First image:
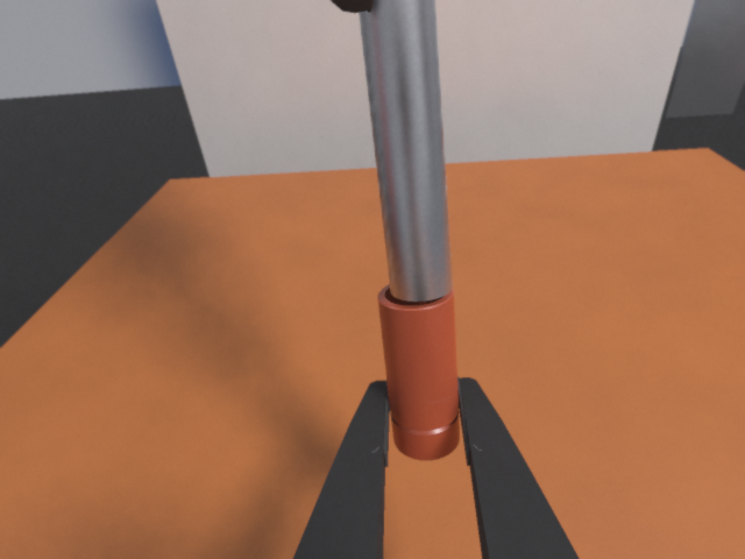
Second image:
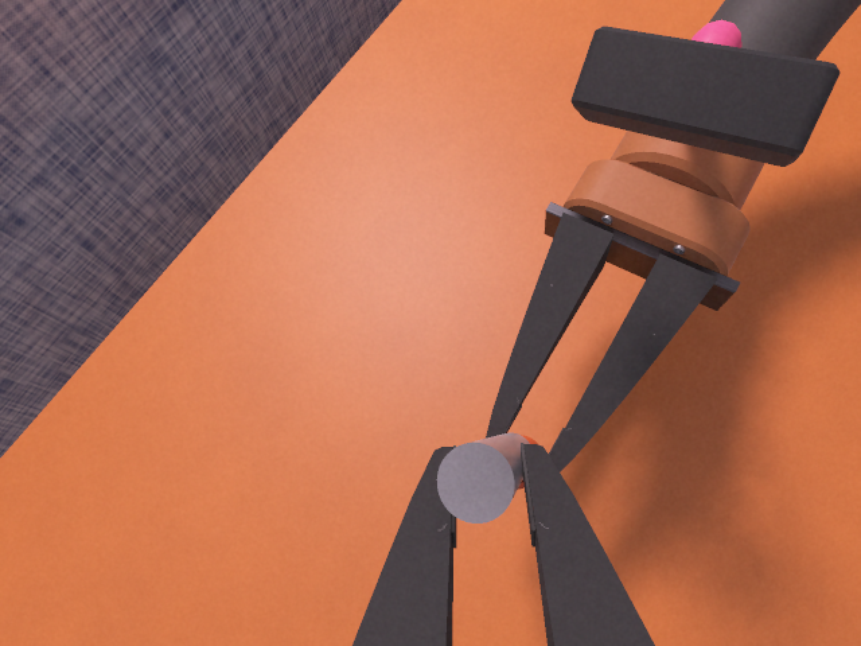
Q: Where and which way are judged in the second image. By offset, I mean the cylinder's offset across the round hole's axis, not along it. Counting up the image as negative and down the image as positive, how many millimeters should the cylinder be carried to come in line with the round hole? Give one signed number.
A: +3.0 mm
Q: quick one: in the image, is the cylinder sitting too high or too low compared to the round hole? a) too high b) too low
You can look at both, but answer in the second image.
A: a
